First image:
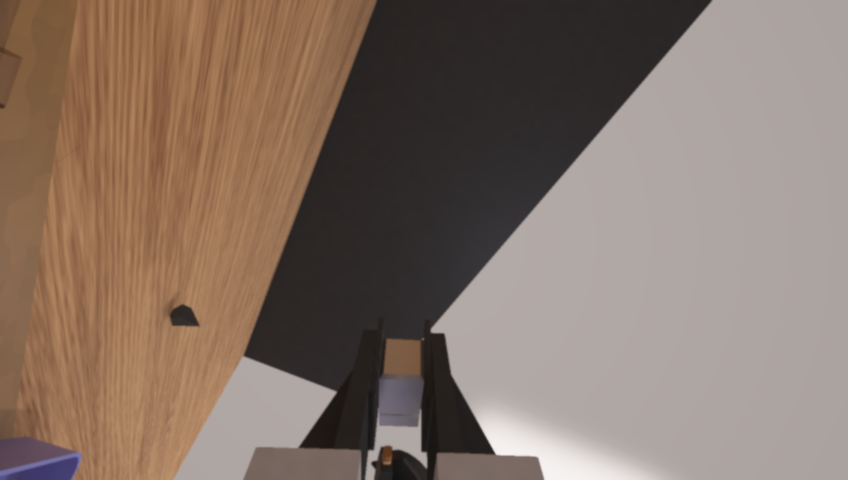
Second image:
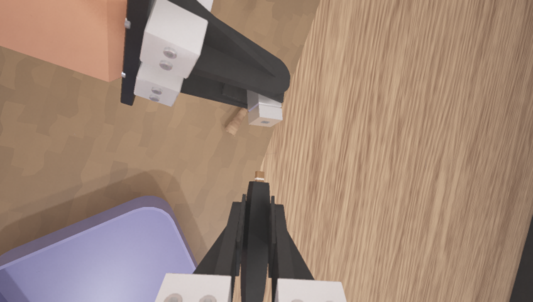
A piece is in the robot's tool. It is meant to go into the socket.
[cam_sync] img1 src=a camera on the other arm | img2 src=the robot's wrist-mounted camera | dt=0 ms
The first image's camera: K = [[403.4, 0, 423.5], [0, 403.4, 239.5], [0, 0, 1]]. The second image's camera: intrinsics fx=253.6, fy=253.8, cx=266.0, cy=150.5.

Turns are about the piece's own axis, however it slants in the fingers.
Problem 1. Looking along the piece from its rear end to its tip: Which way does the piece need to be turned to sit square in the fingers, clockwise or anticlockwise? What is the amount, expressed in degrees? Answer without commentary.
32 deg anticlockwise
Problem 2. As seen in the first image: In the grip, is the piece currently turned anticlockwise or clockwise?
Anticlockwise
